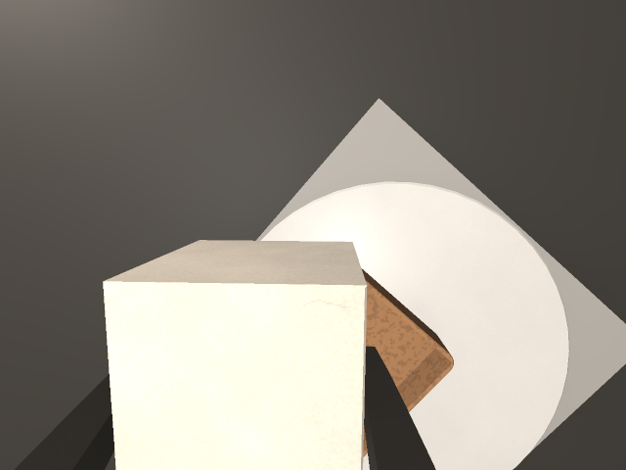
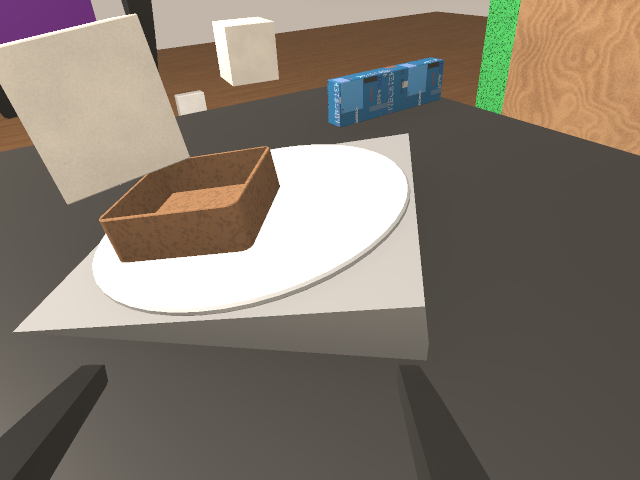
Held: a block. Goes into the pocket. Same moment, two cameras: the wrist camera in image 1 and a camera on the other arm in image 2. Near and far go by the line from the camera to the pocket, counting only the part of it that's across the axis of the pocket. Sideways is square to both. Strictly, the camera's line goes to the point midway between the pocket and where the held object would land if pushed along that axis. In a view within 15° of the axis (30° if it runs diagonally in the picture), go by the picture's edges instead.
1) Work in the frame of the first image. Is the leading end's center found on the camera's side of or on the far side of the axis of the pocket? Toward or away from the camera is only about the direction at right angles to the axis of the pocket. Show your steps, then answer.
The first image: leading end at (276, 314), pocket at (342, 367)
The second image: leading end at (119, 166), pocket at (191, 179)
Let g be the gap along the axis, d the offset away from the first image's camera, and s the offset to the right in the first image
s ≈ -26.8 mm
In the first image it looks -18.5 mm out along the axis: 0.44 g + 0.88 d + 0.17 s = -18.5
In the second image it looks 15.9 mm out along the axis: 0.94 g - 0.33 d + 0.03 s = 15.9
Solving: g = 10.4 mm, d = -21.0 mm
So: camera's side
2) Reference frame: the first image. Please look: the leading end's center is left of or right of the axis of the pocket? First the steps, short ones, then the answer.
Leading end at (276, 314), pocket at (342, 367)
Gap along the axis ≈ 10.3 mm
Pushed straight in, it lands at (280, 305)
Its miss has a component of 69.9 px left
Scale that way ≈ 2.61 px/mm
Offset = 69.9 / 2.61 = 26.8 mm
So: left
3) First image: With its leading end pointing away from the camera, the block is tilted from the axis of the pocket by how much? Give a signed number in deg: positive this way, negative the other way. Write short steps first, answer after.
Leading end at (276, 314)
50 mm back along its center line: (245, 386)
If it were straight, that would be at (245, 386)
The difference has a component of 0.0 px towards the camera
At about 4.09 px/mm, that's 0.0 / 4.09 = 0.0 mm
Its back end leans asin(0.0 / 50) = 0° that way
So: 0
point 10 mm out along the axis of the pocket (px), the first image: (342, 380)
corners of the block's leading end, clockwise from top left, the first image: (199, 239), (352, 241), (350, 386), (204, 383)
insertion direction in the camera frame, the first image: [0.04, -0.13, 0.99]
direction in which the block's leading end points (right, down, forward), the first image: [0.04, -0.13, 0.99]
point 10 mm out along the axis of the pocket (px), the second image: (183, 159)
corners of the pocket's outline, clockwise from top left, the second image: (100, 219), (160, 162), (267, 146), (232, 203)
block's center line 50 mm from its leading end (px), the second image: (68, 54)
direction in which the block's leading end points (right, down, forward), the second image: [0.20, 0.83, 0.51]
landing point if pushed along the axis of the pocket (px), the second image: (128, 186)
